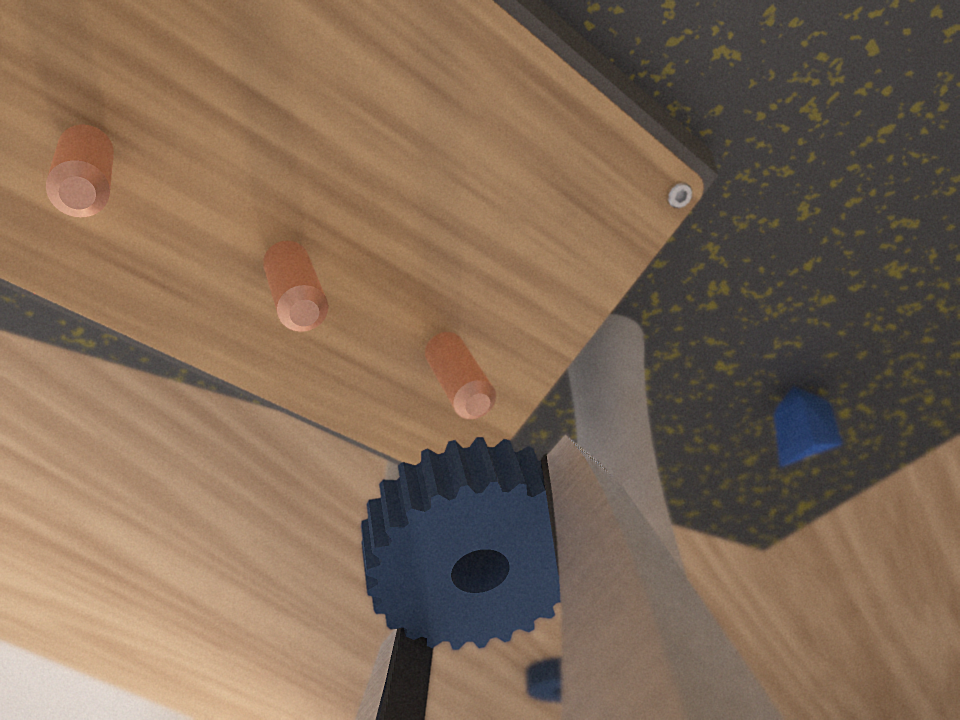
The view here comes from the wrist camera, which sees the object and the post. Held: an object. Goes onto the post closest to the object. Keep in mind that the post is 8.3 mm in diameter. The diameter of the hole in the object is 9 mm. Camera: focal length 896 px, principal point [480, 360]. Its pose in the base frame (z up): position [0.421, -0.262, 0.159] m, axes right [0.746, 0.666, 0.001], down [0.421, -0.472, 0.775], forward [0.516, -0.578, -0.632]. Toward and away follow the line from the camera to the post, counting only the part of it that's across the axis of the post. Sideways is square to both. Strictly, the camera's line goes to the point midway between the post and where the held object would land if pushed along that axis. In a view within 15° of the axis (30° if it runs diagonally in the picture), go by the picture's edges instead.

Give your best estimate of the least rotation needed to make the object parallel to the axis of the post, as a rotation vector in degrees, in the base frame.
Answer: [-7, 4, -2]
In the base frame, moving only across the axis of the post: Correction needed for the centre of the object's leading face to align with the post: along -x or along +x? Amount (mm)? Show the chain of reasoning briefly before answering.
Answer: Move right ≈ 11.2 mm, along [0.48, 0.77, -0.41]
Move to the far side ≈ -1.7 mm, along [0.88, -0.43, 0.23]
x: 11.2 × 0.48 + -1.7 × 0.88 = 3.9 mm
So: 3.9 mm +x
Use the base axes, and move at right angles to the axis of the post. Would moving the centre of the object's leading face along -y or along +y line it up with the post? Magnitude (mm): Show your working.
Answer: Move right ≈ 11.2 mm, along [0.48, 0.77, -0.41]
Move to the far side ≈ -1.7 mm, along [0.88, -0.43, 0.23]
y: 11.2 × 0.77 + -1.7 × -0.43 = 9.4 mm
So: 9.4 mm +y
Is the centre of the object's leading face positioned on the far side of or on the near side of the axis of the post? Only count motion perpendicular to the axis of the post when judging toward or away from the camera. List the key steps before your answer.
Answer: Leading end at [467, 523], post at [477, 404]
Gap along the axis ≈ 24.6 mm
Pushed straight on, it lands at [427, 440]
Its miss has a component of 7.3 px to the far side
Scale that way ≈ 4.39 px/mm
Offset = 7.3 / 4.39 = 1.7 mm
So: Far side
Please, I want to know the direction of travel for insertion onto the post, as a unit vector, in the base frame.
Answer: [0.00, -0.47, -0.88]
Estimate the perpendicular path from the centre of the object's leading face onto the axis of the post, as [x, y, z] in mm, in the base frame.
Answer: [4.0, 9.4, -4.9]
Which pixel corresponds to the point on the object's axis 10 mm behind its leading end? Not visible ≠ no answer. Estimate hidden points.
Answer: [479, 568]
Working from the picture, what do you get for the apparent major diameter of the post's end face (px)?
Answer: 26
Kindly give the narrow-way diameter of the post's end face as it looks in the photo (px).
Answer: 21
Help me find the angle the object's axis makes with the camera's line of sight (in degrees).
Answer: 43
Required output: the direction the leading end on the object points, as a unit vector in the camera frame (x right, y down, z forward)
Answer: [-0.19, -0.52, 0.83]
